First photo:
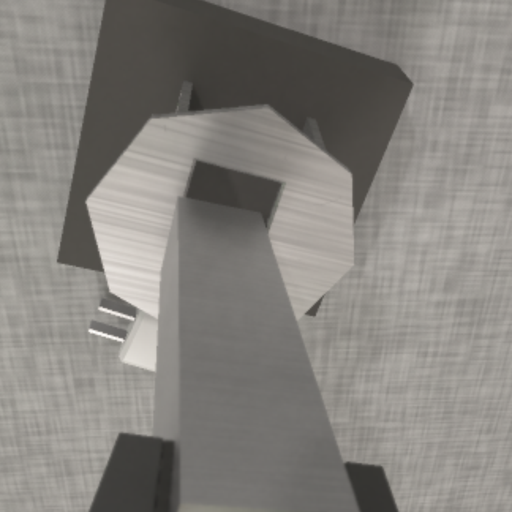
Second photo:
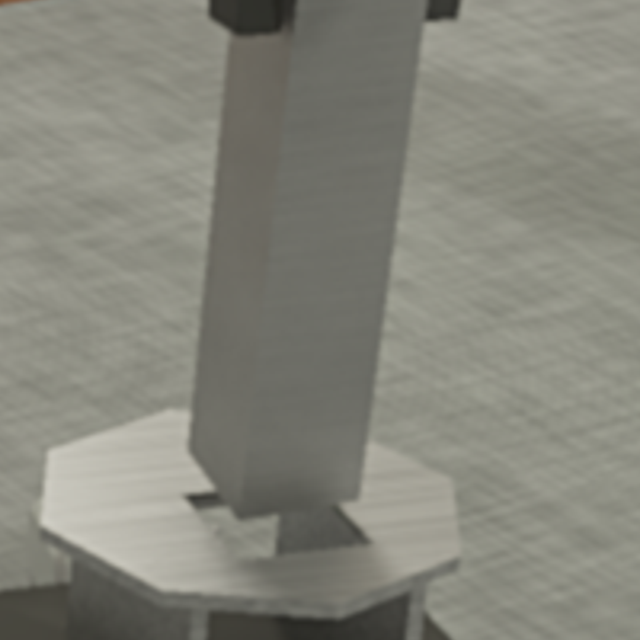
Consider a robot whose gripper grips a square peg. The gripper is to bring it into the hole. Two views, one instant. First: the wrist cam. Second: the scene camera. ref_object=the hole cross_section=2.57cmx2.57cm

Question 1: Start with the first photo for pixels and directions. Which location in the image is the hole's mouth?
(228, 211)

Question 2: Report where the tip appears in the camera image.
(210, 242)

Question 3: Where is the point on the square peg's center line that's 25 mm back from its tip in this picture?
(215, 281)

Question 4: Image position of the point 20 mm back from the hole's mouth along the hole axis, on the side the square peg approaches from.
(227, 246)

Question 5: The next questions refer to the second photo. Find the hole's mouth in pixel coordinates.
(276, 518)

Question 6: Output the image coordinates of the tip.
(272, 475)

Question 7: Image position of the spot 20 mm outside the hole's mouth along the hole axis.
(286, 421)

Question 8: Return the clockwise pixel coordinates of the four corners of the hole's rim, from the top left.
(186, 496), (312, 482), (368, 542), (239, 557)

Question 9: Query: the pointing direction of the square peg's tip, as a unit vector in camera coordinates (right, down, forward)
[-0.05, 0.80, 0.60]

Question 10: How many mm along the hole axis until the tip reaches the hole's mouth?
4 mm

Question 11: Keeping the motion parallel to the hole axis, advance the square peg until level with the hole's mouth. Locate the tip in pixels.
(270, 495)

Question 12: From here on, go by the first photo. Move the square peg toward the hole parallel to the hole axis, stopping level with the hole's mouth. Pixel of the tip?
(210, 235)

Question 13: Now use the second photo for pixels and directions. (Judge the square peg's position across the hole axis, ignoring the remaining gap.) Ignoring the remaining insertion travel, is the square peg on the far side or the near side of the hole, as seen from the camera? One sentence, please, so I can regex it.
It is on the far side.

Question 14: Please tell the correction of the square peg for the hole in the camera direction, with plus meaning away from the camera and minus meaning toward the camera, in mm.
-10 mm

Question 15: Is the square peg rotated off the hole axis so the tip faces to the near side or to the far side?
Far side

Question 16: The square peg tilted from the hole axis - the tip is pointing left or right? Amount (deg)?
1 degree left

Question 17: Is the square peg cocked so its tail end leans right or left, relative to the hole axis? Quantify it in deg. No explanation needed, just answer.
1 degree right

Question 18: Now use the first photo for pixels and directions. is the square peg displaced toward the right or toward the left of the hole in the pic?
toward the left

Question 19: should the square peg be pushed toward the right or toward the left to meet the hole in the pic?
toward the right
